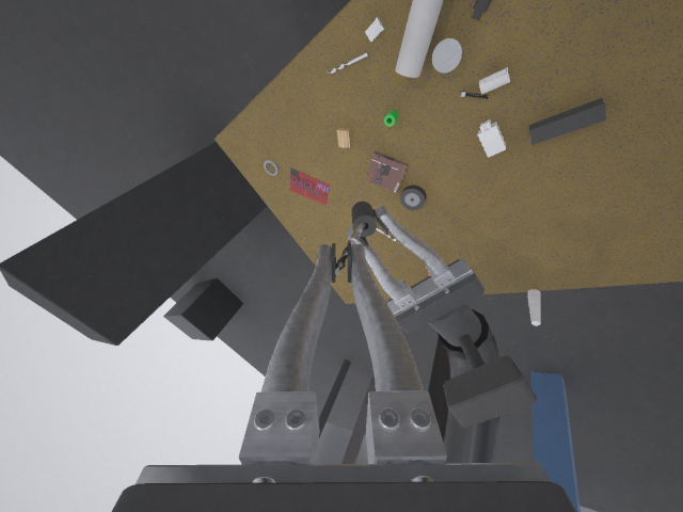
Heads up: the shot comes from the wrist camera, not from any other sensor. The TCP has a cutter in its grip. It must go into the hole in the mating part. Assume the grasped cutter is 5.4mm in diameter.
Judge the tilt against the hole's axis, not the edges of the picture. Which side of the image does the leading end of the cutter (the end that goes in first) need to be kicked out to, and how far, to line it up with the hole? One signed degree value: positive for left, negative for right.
16°

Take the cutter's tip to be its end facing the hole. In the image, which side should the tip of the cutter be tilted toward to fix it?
Left

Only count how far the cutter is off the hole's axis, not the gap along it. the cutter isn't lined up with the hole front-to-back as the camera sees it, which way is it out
forward, toward the camera

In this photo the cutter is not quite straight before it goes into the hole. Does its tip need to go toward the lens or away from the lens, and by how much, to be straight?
Toward the lens, 3°

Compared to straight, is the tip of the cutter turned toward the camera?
No

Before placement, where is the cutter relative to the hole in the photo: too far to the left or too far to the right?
It's too far to the left.
